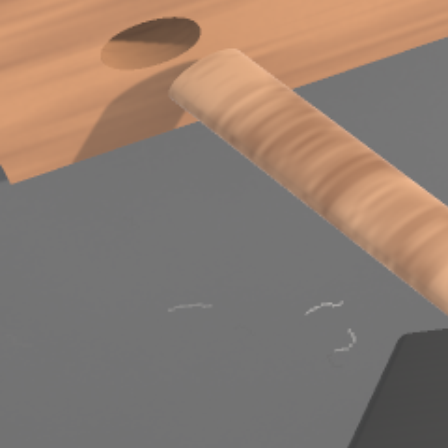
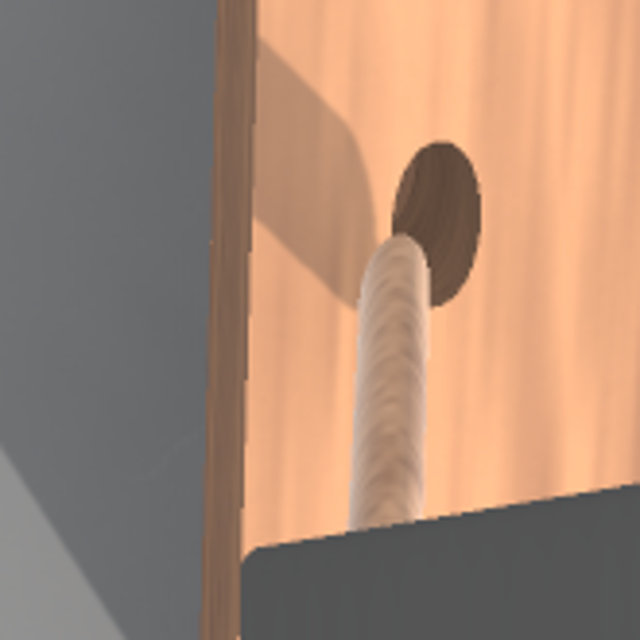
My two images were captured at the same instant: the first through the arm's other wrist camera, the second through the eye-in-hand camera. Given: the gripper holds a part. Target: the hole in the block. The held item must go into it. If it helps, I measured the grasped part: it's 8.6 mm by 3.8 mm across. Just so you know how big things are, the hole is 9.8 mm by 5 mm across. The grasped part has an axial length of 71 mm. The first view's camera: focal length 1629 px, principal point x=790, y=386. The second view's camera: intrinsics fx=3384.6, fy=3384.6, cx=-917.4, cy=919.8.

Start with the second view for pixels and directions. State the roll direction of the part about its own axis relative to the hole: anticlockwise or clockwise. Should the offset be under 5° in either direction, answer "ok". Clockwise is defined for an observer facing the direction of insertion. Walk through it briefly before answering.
Across its tip, its midline runs from x=360, y=298 to x=428, y=299
Matched to the hole, that would run from x=360, y=298 to x=428, y=298
So it's rolled about 1° clockwise
=> ok

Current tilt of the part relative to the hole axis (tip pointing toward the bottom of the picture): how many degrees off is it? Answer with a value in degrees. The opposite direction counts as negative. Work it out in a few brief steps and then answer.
Tip at x=394, y=298
20 mm back along its center line: x=386, y=492
If it were straight, that would be at x=442, y=366
The difference has a component of 133.9 px toward the bottom of the picture
At about 18.53 px/mm, that's 133.9 / 18.53 = 7.2 mm
Its rear end leans asin(7.2 / 20) = 21° that way, so its tip points toward the top of the picture
=> -21

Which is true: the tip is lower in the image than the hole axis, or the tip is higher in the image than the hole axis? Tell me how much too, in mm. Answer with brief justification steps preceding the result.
Tip at x=394, y=298, hole at x=436, y=224
Gap along the axis ≈ 3.8 mm
Pushed straight in, it lands at x=385, y=287
Its miss has a component of 64.5 px toward the bottom of the picture
Scale that way ≈ 17.12 px/mm
Offset = 64.5 / 17.12 = 3.8 mm
=> lower, 3.8 mm
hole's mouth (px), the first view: x=151, y=43
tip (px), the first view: x=205, y=74
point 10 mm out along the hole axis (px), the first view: x=176, y=99
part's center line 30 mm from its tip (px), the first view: x=409, y=230
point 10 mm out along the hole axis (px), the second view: x=460, y=253
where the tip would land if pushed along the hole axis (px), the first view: x=195, y=53

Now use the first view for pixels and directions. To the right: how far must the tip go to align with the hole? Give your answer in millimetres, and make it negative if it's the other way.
-3.4

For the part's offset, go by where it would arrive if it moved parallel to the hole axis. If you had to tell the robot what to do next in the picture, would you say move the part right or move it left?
I'd say move it left.
